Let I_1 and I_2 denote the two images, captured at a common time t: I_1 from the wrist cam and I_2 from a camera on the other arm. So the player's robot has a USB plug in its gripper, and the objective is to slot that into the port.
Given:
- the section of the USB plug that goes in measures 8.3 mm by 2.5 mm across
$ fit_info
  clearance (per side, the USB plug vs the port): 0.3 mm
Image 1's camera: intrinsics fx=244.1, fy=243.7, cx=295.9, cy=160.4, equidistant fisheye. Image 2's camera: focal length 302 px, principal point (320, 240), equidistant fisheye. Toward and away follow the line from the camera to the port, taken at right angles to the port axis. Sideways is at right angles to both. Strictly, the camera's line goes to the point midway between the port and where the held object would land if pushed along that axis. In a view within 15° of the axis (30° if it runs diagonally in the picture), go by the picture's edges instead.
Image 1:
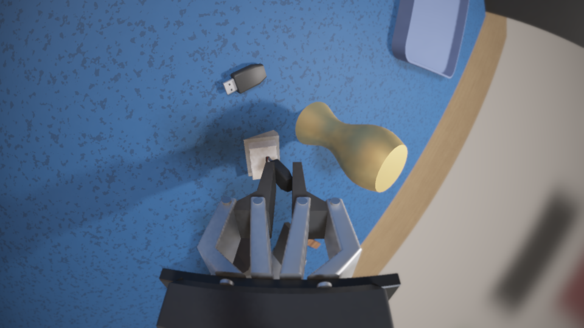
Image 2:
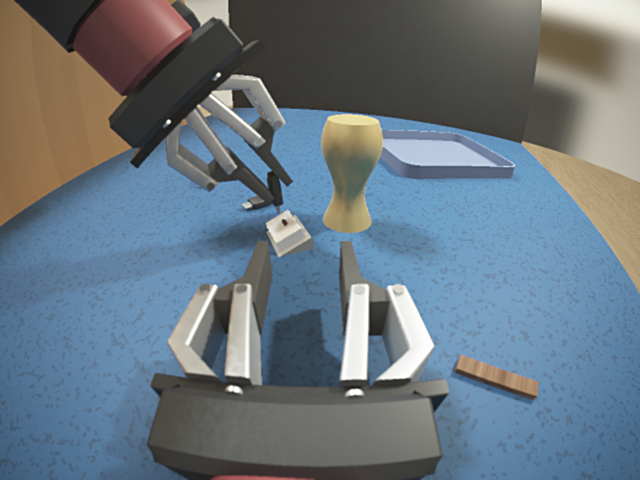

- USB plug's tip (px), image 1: (269, 162)
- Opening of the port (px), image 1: (267, 161)
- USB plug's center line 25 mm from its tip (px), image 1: (287, 183)
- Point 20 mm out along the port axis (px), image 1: (271, 179)
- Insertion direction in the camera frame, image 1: [-0.22, -0.55, 0.81]
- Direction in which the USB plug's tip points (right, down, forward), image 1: [-0.51, -0.47, 0.72]
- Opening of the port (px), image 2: (284, 222)
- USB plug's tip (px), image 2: (278, 210)
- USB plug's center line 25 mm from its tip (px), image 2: (272, 177)
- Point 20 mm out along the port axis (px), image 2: (271, 200)
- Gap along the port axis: 8 mm
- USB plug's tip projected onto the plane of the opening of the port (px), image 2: (283, 219)
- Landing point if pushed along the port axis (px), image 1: (267, 156)

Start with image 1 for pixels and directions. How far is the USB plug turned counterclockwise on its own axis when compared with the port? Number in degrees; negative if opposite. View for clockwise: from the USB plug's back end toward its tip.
0.0

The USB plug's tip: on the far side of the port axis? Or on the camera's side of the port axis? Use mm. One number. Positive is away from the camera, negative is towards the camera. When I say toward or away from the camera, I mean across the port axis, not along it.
-4

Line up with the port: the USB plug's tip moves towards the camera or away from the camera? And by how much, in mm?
Away, 4 mm
